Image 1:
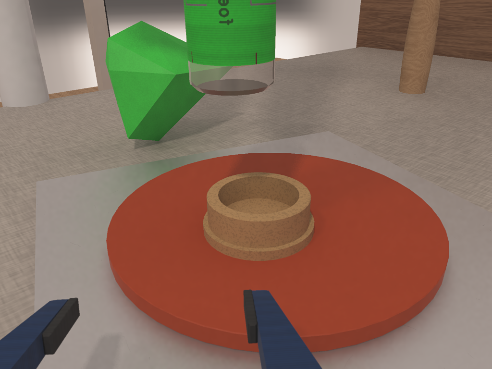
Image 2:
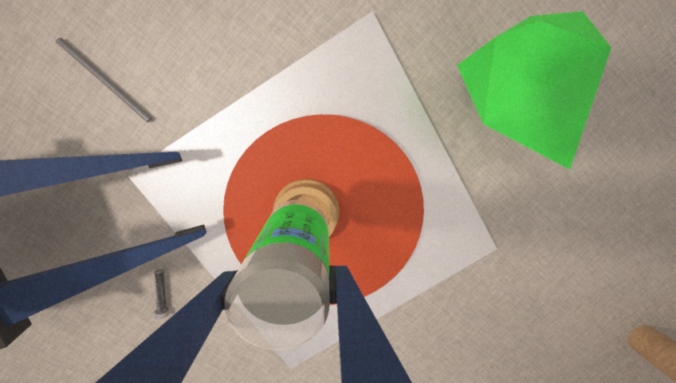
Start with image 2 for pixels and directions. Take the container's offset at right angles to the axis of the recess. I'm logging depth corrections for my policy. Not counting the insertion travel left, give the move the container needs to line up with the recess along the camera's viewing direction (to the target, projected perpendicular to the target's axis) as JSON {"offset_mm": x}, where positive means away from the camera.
{"offset_mm": 9.1}
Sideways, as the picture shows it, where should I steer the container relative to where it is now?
Further right
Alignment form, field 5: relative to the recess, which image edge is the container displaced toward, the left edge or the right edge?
Left edge
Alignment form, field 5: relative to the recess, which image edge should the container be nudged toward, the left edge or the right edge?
Right edge
